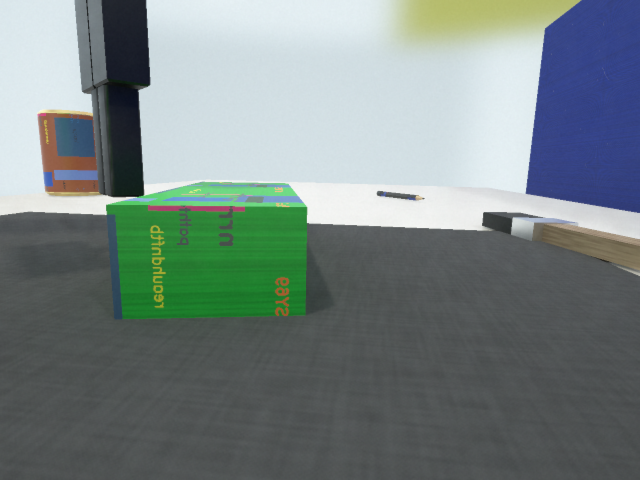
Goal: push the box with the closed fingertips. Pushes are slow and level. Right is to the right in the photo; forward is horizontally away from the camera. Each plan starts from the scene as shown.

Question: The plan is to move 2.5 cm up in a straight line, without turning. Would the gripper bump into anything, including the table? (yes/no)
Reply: no

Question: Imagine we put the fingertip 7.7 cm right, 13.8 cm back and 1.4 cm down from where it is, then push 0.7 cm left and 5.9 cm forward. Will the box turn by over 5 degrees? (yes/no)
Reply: no

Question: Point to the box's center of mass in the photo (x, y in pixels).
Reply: [235, 224]

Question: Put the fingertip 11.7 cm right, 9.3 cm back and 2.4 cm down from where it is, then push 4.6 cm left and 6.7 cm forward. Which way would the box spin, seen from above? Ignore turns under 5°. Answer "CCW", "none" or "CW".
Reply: CW

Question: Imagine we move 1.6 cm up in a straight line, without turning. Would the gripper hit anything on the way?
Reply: No

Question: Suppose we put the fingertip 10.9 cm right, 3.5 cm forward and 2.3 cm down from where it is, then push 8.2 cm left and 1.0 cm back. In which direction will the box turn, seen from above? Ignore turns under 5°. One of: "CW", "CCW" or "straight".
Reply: CCW

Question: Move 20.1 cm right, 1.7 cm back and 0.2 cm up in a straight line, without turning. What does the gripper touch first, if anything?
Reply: The box

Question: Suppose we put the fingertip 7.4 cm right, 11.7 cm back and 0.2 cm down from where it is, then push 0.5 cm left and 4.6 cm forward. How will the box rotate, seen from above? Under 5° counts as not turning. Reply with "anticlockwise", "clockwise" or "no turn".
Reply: no turn
